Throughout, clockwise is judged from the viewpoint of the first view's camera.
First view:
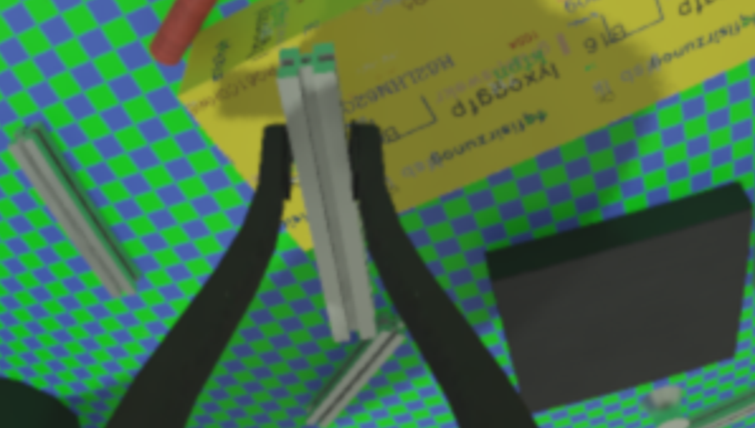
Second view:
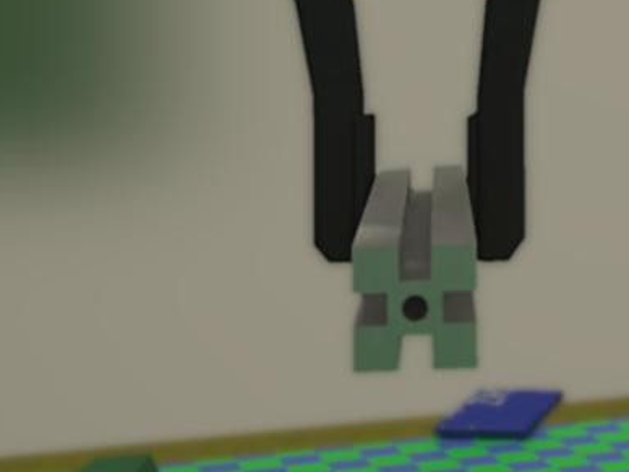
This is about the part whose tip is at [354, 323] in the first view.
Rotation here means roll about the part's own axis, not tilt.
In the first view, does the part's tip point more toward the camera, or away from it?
Away
